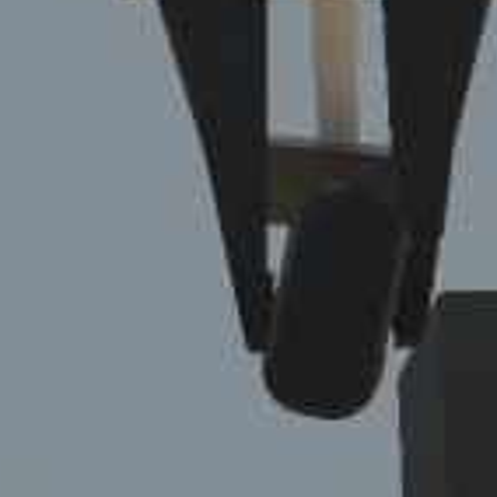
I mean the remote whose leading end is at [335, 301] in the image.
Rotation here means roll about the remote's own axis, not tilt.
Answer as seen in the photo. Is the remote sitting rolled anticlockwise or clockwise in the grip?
Clockwise
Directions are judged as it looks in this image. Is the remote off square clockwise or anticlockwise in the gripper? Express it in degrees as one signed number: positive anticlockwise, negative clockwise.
-13
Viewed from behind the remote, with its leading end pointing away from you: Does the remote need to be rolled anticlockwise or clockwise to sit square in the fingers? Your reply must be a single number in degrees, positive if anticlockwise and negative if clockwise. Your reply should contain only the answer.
-13
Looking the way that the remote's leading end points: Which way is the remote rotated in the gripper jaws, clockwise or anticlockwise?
Anticlockwise
